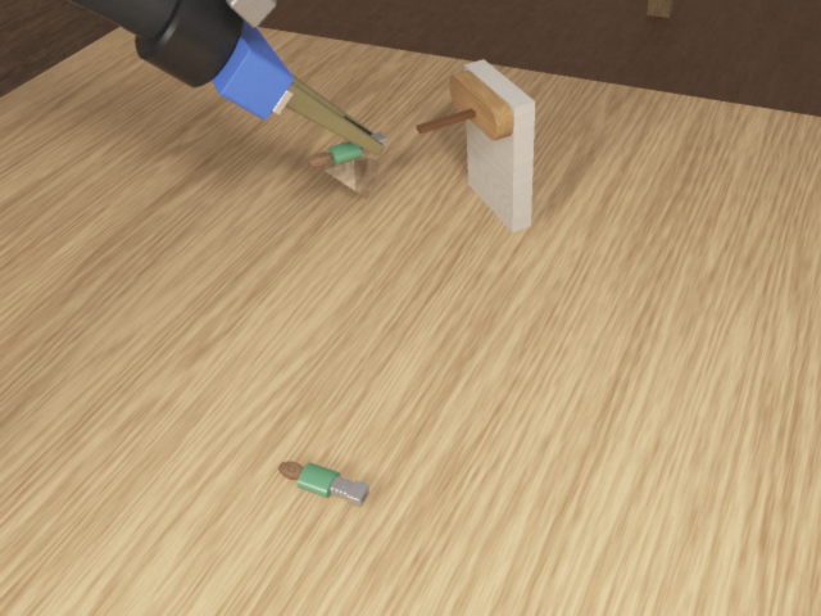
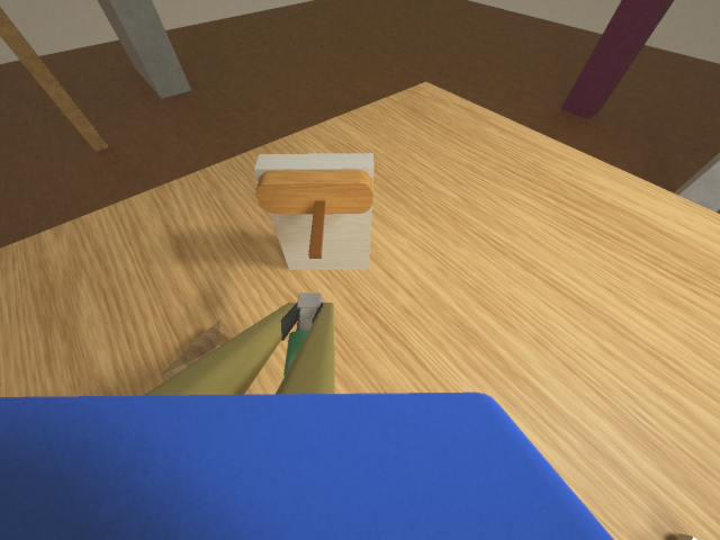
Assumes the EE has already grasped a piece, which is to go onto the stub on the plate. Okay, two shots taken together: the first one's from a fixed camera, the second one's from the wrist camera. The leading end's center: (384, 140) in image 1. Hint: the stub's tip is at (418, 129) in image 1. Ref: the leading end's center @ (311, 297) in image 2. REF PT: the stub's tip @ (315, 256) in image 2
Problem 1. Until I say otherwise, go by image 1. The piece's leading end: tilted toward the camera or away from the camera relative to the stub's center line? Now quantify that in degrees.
0°

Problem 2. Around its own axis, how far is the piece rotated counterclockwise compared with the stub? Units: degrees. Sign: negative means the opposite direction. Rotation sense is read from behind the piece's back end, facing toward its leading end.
0

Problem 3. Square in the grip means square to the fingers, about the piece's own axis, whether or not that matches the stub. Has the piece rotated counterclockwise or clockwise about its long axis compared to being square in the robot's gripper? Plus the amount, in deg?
0°

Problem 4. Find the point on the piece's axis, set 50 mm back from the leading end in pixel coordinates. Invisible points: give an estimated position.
(330, 156)

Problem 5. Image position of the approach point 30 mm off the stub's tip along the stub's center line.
(387, 139)

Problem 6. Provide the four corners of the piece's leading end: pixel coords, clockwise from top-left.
(380, 131), (386, 138), (388, 149), (381, 141)

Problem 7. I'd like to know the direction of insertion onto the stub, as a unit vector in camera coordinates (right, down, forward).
[0.91, -0.33, 0.24]

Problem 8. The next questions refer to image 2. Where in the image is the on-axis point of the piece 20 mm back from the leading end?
(308, 326)

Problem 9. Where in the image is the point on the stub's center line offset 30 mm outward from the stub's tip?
(311, 293)

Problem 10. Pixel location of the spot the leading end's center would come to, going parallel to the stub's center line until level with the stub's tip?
(315, 256)

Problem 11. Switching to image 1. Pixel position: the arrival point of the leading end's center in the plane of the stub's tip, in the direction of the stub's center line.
(418, 129)
